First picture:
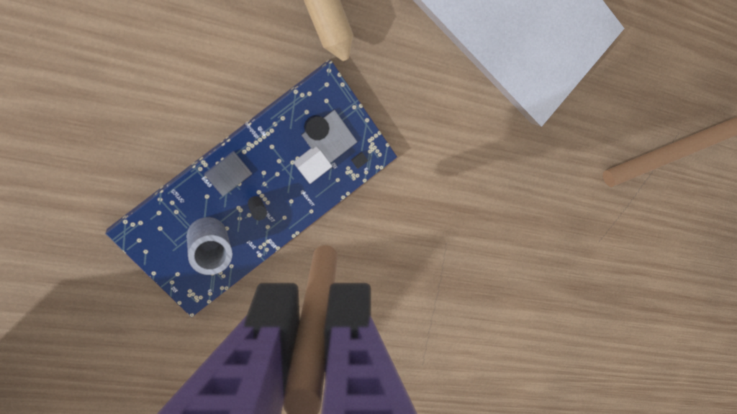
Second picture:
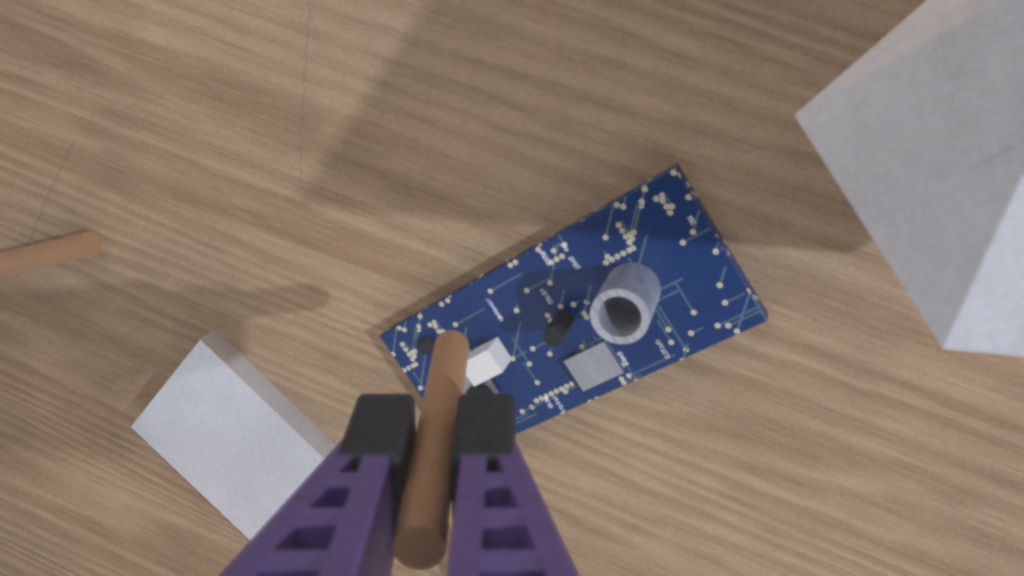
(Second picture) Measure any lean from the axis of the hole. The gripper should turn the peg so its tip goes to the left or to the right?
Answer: So the tip goes to the right.

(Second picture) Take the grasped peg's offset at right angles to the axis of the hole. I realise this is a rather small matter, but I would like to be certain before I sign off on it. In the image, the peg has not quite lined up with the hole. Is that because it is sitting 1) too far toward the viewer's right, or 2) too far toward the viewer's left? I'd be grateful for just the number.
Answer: 2

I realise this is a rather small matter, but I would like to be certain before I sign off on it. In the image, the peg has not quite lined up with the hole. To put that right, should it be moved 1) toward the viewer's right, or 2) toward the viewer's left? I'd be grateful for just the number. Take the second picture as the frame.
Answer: 1

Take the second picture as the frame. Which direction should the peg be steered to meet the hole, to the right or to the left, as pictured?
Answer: It should be steered to the right.
